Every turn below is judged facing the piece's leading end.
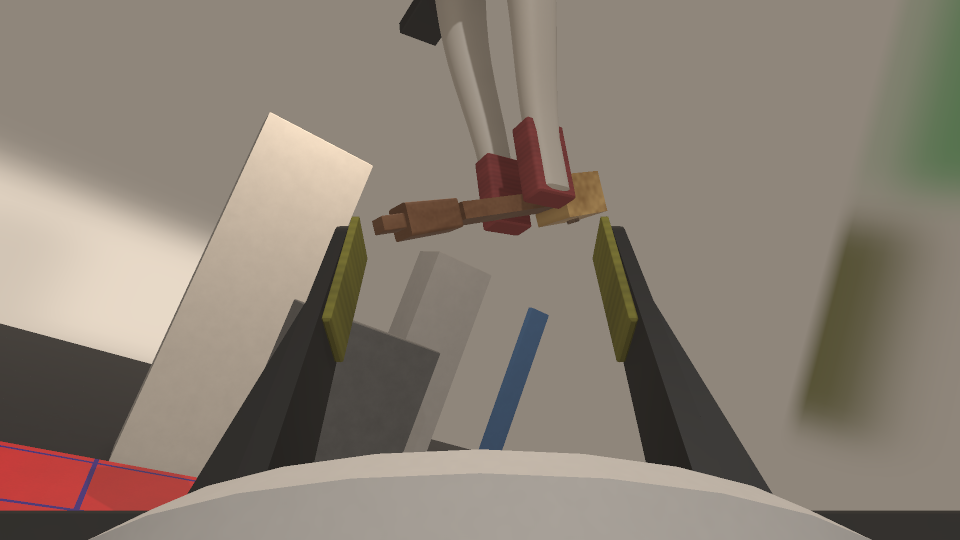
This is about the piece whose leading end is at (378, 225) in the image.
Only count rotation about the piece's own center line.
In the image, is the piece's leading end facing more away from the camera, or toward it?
toward

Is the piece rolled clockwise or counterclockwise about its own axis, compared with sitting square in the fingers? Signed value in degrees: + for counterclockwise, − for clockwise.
-11
